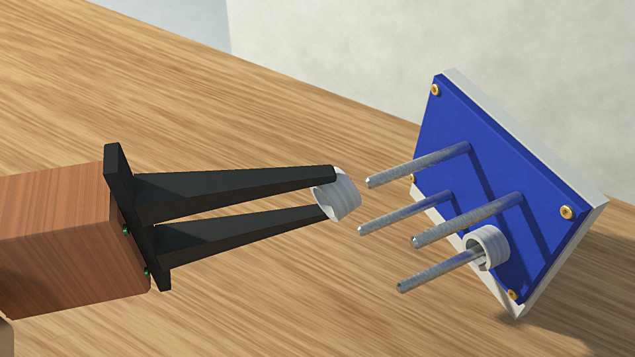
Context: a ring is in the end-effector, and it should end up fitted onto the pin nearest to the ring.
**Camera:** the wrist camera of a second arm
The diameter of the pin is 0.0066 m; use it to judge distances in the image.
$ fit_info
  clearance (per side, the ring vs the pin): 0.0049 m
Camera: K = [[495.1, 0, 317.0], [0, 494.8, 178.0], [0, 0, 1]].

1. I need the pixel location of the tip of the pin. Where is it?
[366, 184]
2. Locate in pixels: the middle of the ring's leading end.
[347, 186]
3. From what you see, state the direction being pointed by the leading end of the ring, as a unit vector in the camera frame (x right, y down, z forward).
[0.80, -0.54, 0.26]
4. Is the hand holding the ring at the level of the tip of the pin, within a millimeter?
no
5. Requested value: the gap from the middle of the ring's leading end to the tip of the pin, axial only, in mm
14.1
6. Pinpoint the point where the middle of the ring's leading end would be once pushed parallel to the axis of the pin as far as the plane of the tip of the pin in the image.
[372, 176]
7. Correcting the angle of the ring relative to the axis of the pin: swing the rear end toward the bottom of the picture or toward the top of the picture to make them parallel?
up
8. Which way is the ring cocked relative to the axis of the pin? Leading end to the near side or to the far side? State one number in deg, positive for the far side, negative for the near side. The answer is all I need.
-5
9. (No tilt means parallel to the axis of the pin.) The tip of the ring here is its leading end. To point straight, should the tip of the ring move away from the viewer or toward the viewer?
away
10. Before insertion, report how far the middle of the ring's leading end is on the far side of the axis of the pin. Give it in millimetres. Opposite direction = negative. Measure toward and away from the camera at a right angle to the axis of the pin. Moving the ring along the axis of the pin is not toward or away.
-9.8
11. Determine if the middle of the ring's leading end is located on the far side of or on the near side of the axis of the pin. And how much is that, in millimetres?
9.8 mm to the near side
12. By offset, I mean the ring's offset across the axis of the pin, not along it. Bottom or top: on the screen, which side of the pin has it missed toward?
top
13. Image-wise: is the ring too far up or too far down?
Too far up
